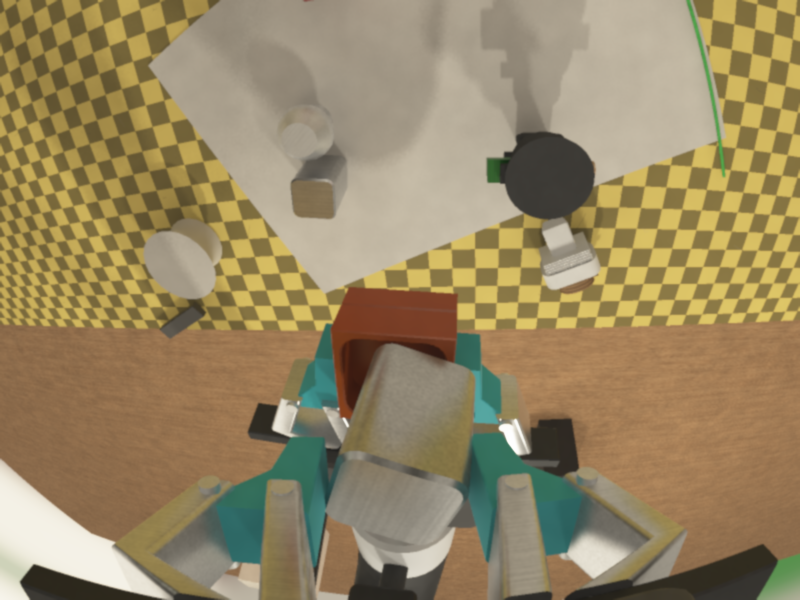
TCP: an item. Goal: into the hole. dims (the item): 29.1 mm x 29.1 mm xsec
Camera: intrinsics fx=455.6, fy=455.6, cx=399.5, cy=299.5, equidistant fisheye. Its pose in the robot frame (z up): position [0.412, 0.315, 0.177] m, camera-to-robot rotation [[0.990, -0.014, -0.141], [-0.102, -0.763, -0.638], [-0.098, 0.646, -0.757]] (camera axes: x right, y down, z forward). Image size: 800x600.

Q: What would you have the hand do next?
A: Tilt the item's rear end 2.6 deg right, pivoting on its leading end. Turn it 16.0 deg counterclockwise, as seen from its rear end. Shift the item 7 mm left. Then push it straight in.
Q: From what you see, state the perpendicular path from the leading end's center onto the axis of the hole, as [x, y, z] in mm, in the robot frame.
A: [-6.7, 1.1, -0.2]
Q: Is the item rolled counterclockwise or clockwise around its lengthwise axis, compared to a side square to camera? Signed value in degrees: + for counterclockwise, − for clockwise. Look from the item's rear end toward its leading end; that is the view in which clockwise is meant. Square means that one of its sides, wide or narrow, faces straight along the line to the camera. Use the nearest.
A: -8.7
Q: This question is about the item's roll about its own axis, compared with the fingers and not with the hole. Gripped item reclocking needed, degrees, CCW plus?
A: +16.3°
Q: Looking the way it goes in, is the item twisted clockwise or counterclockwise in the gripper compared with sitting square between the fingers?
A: It's twisted clockwise in the gripper.
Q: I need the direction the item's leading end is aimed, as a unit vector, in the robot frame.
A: [0.04, -0.20, -0.98]
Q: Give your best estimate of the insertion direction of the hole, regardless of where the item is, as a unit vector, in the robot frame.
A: [0.00, -0.17, -0.99]
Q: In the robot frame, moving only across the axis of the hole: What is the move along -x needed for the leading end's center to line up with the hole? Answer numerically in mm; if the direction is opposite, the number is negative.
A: 7
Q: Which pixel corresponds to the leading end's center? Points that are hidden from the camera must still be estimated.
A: [415, 390]
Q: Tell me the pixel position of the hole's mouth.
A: [392, 383]
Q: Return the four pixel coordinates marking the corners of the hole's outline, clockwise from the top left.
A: [339, 338], [446, 346], [440, 422], [346, 413]
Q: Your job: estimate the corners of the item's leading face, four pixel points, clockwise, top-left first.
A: [383, 340], [476, 371], [443, 434], [360, 407]
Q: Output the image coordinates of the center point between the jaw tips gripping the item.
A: [397, 463]
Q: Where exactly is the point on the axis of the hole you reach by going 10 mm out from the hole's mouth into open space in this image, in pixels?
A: [387, 407]
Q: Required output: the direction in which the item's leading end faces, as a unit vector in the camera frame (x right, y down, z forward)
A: [0.16, -0.48, 0.86]
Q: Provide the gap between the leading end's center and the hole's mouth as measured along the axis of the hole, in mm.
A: 2
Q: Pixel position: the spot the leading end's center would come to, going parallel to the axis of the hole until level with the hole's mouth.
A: [415, 386]
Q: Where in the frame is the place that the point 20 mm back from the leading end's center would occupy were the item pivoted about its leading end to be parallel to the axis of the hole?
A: [408, 442]
